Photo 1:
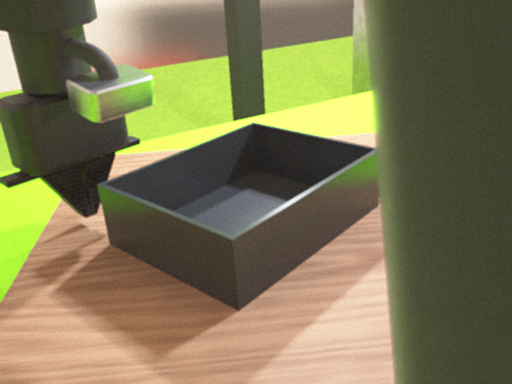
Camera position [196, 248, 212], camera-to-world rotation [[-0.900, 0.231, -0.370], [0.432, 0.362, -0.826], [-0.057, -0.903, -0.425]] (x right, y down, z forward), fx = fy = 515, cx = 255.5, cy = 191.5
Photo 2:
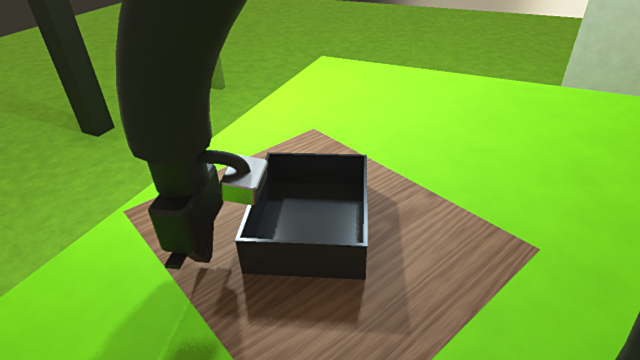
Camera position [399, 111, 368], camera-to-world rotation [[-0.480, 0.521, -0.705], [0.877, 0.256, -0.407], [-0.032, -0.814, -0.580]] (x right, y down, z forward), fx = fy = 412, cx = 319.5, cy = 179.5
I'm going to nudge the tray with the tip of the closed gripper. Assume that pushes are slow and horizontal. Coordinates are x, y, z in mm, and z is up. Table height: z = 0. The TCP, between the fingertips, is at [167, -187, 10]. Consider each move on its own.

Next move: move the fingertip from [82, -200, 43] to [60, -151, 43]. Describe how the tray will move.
It slides along with almost no turn.

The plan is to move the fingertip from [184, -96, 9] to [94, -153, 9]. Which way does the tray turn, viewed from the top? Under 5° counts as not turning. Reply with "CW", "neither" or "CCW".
CW

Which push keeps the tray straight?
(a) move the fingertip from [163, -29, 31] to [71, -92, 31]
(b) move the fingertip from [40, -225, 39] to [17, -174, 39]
(a)

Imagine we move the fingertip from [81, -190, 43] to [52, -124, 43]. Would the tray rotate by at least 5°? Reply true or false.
false

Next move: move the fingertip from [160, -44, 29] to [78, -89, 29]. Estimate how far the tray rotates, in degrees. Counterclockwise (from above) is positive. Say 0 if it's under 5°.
0

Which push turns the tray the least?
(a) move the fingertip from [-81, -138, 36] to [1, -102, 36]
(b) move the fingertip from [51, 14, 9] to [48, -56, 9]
(b)
